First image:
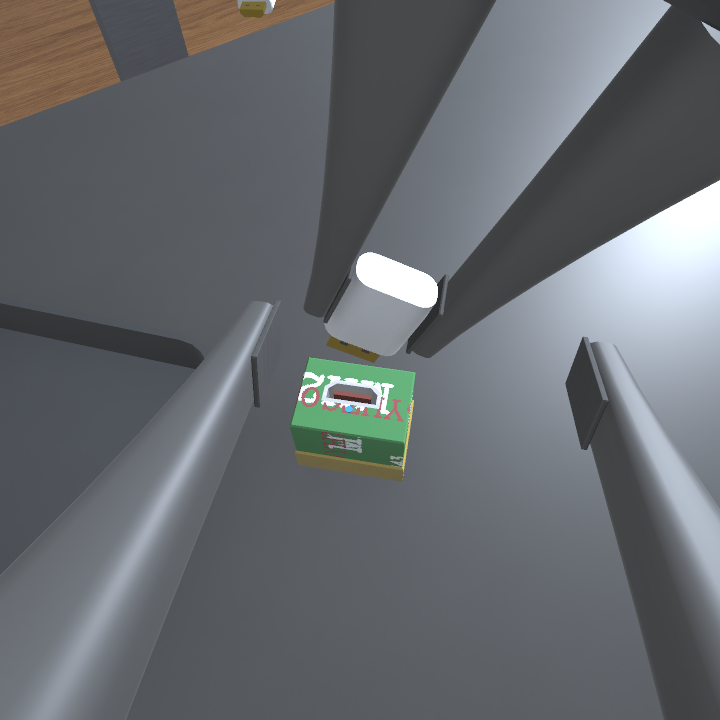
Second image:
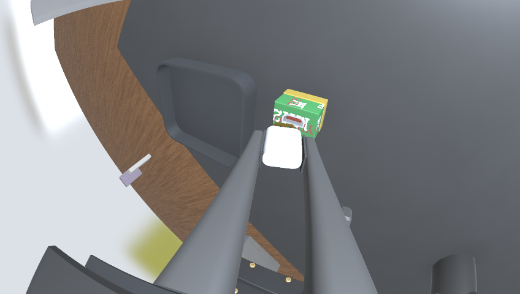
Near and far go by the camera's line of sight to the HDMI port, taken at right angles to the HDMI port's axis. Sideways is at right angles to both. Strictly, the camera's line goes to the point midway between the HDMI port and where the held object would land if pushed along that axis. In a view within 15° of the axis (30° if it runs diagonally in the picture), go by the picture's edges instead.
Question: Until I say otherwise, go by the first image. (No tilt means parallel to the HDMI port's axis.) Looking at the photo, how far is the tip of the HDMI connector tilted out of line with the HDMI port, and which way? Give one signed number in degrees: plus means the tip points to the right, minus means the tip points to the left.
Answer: -20°

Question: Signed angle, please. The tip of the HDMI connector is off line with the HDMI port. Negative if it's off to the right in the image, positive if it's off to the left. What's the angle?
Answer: 20°

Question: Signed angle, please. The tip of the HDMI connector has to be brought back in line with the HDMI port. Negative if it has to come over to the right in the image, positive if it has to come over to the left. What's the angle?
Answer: -20°

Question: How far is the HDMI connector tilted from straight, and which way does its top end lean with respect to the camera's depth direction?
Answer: 5 degrees, top end toward the camera

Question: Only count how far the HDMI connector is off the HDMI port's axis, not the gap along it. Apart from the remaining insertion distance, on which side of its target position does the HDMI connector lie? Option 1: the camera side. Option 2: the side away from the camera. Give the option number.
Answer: 2

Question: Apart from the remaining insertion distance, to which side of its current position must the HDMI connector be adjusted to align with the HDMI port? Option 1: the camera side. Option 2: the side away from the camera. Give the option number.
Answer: 1

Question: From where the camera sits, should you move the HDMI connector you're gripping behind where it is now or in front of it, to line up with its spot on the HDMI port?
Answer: In front
